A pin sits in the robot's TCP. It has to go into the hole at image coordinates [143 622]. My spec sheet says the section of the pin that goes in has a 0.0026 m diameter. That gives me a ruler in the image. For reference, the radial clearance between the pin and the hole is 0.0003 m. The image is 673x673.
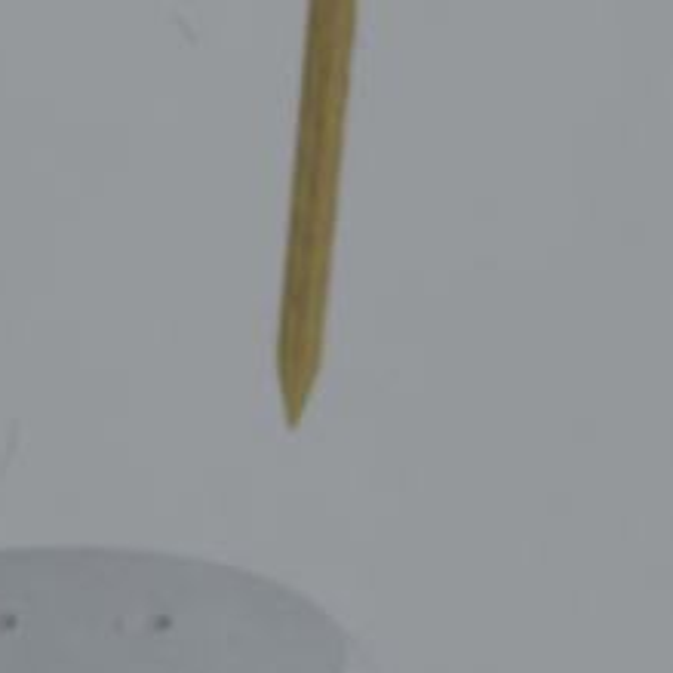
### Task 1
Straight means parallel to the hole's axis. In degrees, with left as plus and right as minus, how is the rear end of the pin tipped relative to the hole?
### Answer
-5°
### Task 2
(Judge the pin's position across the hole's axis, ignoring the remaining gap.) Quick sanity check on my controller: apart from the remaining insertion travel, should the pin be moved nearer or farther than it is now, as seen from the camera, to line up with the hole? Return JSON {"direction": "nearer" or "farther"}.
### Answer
{"direction": "nearer"}
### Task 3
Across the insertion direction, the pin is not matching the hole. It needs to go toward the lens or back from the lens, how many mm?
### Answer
Toward the lens, 3 mm.
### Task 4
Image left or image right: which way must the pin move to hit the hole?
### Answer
Image left
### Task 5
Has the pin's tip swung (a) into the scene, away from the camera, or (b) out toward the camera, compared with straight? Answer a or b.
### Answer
b
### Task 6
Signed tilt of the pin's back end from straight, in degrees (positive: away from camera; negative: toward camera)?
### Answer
+4°
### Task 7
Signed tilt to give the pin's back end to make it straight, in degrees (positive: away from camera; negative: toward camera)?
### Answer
-4°
